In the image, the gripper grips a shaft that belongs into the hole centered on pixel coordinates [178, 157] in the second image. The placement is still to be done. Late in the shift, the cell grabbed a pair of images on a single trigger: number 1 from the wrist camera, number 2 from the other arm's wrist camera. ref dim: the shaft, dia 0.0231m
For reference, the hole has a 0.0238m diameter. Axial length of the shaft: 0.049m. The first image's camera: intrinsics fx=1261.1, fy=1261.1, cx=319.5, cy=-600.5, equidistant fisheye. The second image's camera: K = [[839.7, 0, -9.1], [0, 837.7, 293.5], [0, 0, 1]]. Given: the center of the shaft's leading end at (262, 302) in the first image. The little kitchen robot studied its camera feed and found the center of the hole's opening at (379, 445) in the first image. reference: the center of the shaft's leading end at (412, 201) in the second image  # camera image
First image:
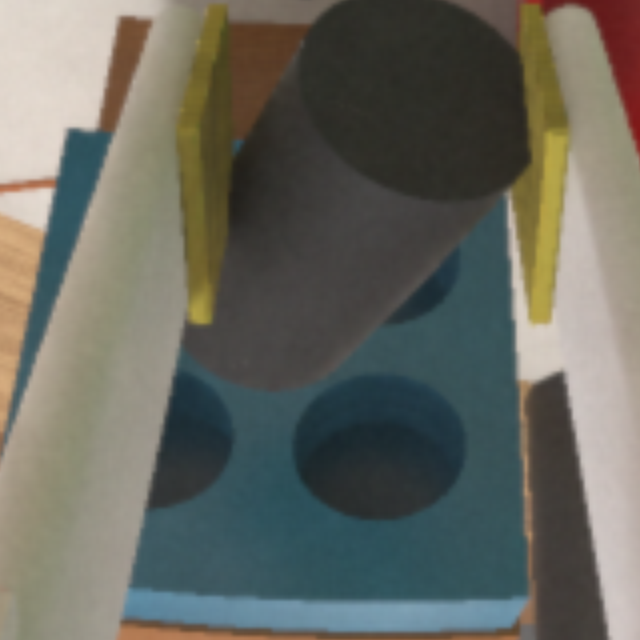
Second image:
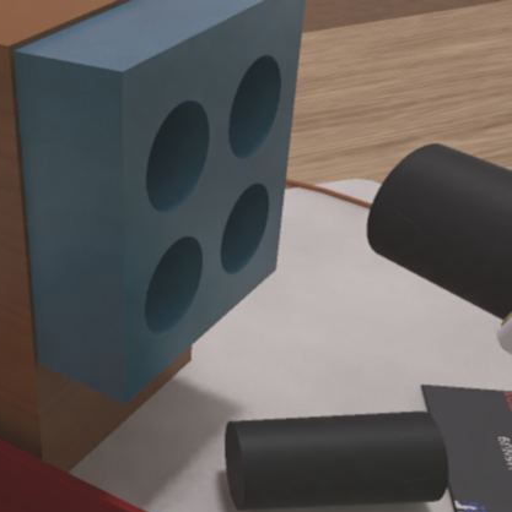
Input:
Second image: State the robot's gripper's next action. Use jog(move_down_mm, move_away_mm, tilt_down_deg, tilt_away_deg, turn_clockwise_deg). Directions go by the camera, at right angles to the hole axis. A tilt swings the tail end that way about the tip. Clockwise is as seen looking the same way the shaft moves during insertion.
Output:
jog(2.6, -14.2, -10, 17, 0)
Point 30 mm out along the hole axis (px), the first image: (382, 374)
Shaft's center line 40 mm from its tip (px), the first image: (387, 140)
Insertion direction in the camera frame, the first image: [0.02, 0.91, 0.41]
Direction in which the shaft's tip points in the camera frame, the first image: [-0.32, 0.86, 0.39]
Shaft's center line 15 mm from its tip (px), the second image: (483, 233)
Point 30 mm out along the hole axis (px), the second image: (317, 193)
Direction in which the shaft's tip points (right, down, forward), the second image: [-0.45, -0.46, 0.76]
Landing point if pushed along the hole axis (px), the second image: (212, 153)
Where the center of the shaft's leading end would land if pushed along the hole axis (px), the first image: (280, 417)
